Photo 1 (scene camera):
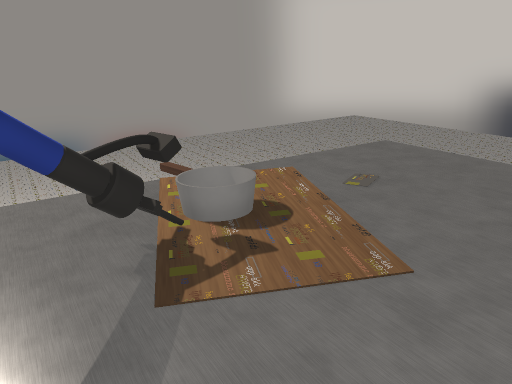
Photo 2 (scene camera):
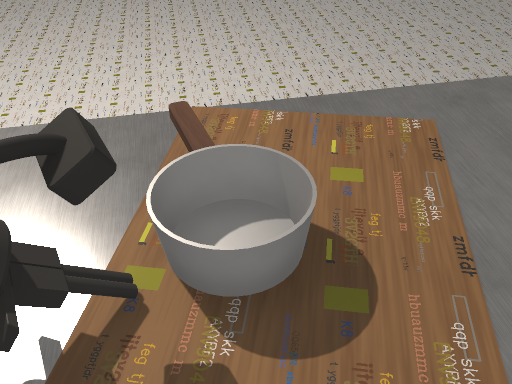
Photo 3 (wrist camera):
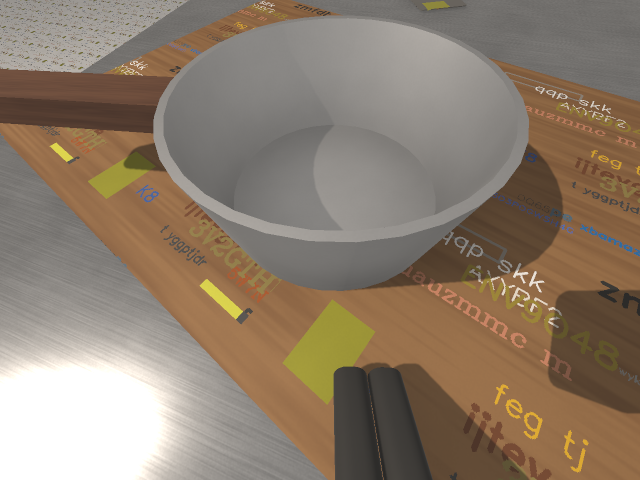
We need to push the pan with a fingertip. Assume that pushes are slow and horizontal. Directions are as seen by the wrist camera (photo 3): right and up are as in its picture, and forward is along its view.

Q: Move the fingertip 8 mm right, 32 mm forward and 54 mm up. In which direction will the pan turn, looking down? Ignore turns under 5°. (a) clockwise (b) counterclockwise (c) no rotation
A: b
